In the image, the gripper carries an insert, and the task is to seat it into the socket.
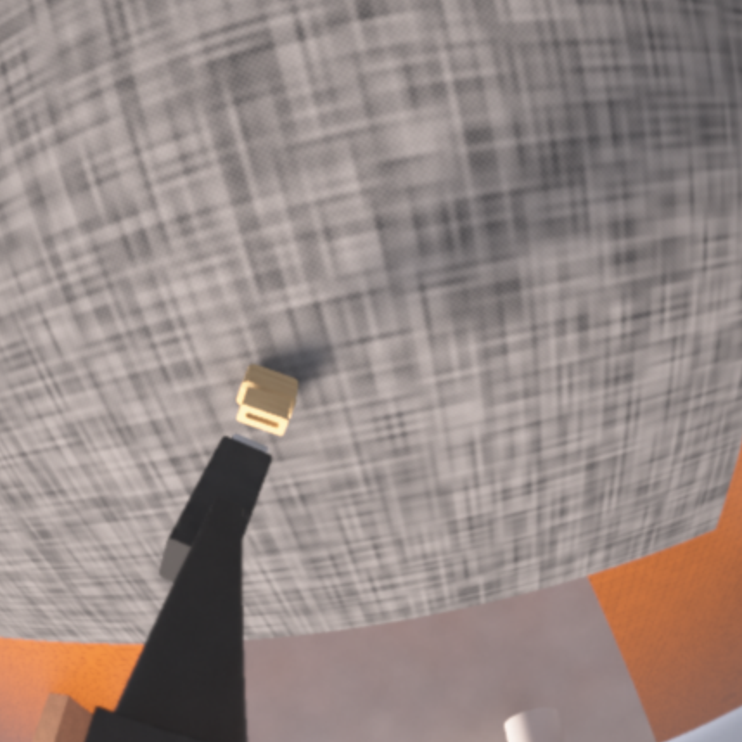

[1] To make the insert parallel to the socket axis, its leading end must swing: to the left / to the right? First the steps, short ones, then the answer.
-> Leading end at (251, 442)
20 mm back along its center line: (233, 480)
If it were straight, that would be at (241, 482)
The difference has a component of 8.4 px to the left
At about 3.41 px/mm, that's 8.4 / 3.41 = 2.5 mm
Its back end leans asin(2.5 / 20) = 7° that way, so its leading end points to the right
So: left
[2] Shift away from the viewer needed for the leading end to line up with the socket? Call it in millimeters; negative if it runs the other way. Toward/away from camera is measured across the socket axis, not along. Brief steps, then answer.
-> Leading end at (251, 442), socket at (262, 420)
Gap along the axis ≈ 19.6 mm
Pushed straight in, it lands at (258, 409)
Its miss has a component of 9.3 px toward the viewer
Scale that way ≈ 2.3 px/mm
Offset = 9.3 / 2.3 = 4.0 mm
So: 4.0
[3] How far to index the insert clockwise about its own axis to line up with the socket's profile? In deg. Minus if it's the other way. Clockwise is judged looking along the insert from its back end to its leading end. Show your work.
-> Across its leading end, its midline runs from (234, 435) to (267, 449)
Matched to the socket, that would run from (234, 435) to (267, 449)
So it's rolled about 0°
So: 0
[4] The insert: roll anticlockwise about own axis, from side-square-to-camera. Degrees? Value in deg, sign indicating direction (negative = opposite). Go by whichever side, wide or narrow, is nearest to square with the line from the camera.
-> 3
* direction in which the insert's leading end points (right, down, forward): [0.09, -0.43, 0.90]
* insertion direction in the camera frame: [-0.03, -0.47, 0.88]
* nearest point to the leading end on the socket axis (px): (255, 453)
